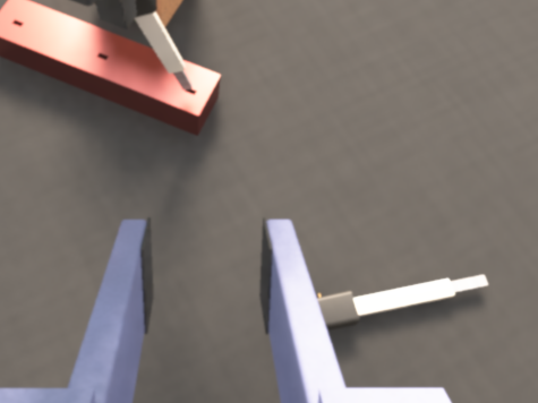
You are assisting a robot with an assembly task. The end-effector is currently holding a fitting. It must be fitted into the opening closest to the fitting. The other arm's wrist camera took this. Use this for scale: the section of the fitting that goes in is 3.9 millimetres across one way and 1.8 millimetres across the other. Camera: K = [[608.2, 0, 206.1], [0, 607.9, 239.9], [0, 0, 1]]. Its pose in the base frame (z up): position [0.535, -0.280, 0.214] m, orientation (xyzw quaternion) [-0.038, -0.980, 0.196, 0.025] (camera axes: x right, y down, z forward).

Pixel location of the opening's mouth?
(190, 91)

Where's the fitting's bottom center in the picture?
(187, 87)

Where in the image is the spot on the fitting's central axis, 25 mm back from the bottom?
(167, 52)

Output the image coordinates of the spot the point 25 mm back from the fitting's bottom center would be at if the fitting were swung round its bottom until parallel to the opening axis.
(188, 43)

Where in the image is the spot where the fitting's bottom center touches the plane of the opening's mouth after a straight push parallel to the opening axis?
(187, 96)

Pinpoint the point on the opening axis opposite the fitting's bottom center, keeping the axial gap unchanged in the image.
(191, 82)

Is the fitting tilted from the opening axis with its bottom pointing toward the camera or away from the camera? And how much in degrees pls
8° away

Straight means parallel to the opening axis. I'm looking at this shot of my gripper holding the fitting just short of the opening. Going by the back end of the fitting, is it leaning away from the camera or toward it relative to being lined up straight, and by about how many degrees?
Toward the camera, 8°

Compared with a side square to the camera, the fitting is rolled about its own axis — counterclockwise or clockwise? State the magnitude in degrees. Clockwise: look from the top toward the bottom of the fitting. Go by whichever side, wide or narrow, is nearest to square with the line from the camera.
Can't tell exactly from this view: probably between 45° clockwise and 11° clockwise. A closer look or another angle would help.

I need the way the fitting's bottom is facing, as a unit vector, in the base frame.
[-0.30, -0.10, -0.95]

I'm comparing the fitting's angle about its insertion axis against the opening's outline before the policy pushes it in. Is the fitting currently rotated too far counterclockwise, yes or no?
Yes.

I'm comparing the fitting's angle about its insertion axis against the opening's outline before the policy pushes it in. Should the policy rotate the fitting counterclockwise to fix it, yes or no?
No.

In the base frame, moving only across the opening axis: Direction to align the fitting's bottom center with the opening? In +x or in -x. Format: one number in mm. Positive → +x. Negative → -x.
-1.4

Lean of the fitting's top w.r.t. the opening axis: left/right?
left

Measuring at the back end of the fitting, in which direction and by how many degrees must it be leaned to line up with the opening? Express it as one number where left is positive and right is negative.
-17°

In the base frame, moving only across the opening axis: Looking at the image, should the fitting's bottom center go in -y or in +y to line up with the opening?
-y

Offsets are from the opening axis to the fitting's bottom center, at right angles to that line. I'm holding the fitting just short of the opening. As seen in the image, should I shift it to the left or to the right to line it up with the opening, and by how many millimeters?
To the right, 1.2 mm

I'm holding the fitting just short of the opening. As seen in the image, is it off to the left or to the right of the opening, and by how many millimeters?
To the left, 1.2 mm

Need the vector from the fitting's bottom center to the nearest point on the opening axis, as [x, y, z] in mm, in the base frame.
[-1.4, -2.5, 0.0]

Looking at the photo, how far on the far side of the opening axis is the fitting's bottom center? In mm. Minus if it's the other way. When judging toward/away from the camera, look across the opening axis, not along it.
-2.6

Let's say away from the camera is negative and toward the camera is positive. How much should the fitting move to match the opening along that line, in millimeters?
-2.6 mm
